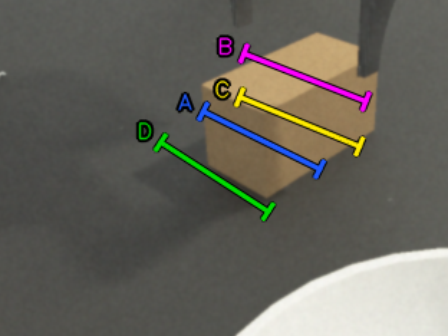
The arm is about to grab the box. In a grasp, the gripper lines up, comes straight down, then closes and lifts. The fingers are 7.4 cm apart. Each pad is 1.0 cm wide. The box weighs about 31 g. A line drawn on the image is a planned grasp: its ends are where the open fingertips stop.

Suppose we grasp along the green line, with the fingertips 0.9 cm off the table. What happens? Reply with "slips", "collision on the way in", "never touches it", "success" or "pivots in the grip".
never touches it
